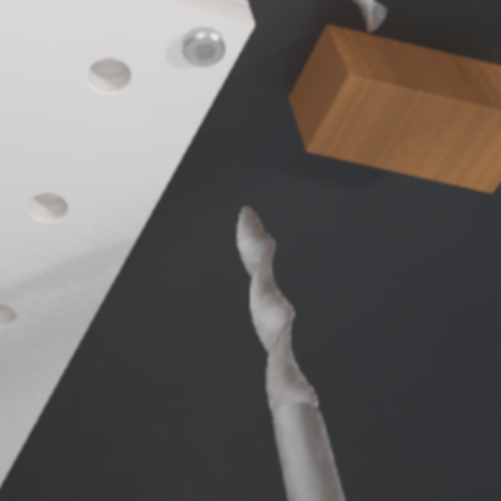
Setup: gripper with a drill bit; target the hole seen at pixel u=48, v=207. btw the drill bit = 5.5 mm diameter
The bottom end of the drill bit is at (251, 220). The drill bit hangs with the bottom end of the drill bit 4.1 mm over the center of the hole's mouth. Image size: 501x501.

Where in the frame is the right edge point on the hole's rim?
(67, 206)

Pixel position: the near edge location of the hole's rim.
(45, 193)

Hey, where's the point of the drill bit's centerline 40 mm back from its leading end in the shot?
(304, 449)

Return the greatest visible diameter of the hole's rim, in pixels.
39 px

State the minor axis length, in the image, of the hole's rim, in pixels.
28 px

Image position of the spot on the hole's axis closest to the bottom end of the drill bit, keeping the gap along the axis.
(47, 228)

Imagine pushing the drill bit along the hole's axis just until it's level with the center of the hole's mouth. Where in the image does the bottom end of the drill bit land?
(246, 200)

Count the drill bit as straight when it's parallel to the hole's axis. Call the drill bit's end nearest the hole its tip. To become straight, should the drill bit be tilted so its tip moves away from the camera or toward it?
It should be tilted so its tip moves toward the camera.

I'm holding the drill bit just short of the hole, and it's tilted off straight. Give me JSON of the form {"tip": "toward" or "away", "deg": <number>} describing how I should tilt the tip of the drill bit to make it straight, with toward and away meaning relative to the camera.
{"tip": "toward", "deg": 14}

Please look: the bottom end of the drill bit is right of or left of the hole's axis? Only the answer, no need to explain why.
Right

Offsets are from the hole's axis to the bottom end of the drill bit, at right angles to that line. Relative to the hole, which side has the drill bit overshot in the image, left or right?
Right

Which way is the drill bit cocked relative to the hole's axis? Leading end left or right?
Right

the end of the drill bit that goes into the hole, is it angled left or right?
right
